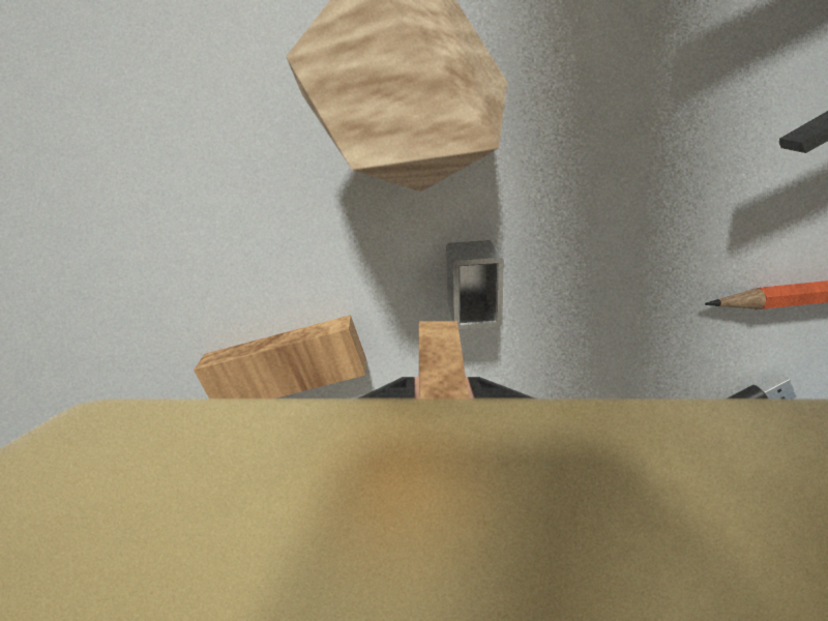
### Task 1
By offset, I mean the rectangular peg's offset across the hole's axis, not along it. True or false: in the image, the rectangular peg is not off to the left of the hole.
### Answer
False
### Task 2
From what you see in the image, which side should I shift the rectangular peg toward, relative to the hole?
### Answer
The right
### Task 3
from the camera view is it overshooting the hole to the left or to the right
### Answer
to the left
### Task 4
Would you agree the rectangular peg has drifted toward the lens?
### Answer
No
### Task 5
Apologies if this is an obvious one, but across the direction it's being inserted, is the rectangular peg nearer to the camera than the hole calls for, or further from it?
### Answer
further
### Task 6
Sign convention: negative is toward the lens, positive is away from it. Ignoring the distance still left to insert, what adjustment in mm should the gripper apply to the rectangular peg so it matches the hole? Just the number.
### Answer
-7.2
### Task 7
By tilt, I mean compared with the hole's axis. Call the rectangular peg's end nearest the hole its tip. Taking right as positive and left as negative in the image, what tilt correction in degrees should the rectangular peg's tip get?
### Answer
-4.5°
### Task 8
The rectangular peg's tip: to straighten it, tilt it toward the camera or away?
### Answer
Away, by 3.3°.
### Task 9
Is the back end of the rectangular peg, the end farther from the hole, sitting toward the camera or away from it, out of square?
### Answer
Away from it
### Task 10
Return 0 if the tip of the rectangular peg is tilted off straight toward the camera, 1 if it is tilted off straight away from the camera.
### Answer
0
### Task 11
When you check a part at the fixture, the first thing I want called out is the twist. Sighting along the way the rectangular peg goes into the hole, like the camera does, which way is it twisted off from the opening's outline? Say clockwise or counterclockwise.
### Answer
clockwise
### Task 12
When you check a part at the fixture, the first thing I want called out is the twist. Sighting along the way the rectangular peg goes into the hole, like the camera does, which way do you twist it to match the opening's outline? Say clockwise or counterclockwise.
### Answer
counterclockwise
